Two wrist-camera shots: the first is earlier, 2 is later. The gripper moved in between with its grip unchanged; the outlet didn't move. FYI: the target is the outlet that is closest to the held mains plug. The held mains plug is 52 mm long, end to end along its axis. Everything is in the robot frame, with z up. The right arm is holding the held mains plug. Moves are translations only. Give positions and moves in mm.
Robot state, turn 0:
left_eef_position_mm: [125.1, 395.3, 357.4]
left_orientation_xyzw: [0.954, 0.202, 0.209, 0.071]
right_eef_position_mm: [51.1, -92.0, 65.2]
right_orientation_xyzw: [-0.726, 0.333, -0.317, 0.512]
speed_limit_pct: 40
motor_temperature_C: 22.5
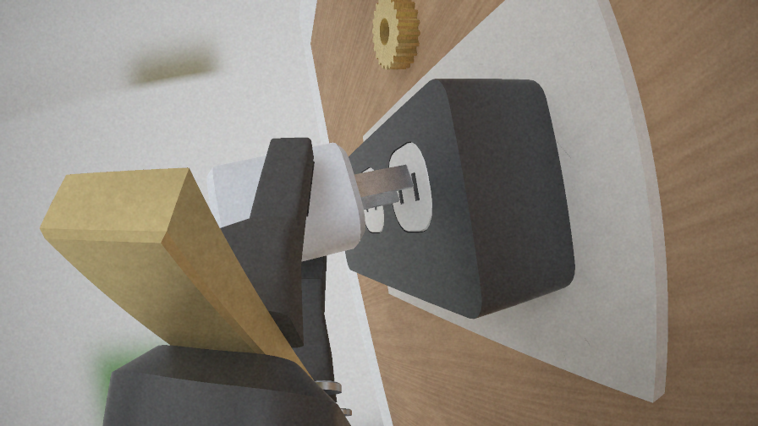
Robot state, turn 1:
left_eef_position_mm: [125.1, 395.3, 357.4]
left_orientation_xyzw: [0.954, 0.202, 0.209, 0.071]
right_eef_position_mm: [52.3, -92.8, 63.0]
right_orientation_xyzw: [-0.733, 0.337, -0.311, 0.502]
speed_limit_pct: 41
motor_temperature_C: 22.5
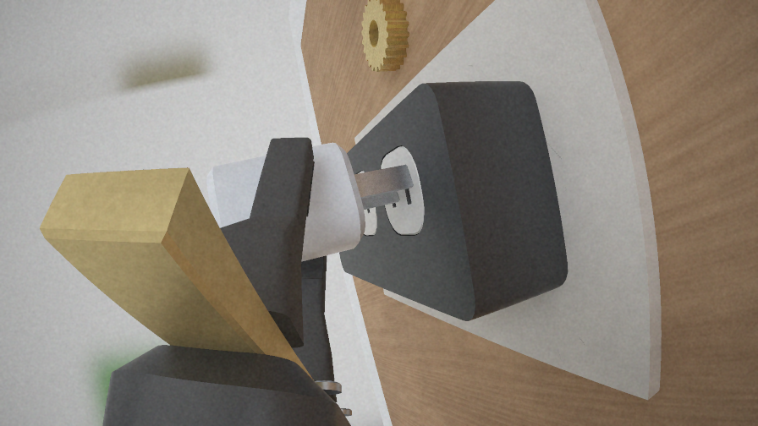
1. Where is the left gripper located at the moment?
[125.1, 395.3, 357.4]
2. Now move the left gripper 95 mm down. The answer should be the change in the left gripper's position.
[0.0, 0.0, -95.0]
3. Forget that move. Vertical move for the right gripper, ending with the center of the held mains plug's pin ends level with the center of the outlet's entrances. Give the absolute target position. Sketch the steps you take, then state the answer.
Now at [52.3, -92.8, 63.0]
Move by [0.0, 0.0, -0.3]
x: 52.3 + 0.0 = 52.3
y: -92.8 + 0.0 = -92.8
z: 63.0 - 0.3 = 62.7
Answer: [52.3, -92.8, 62.7]
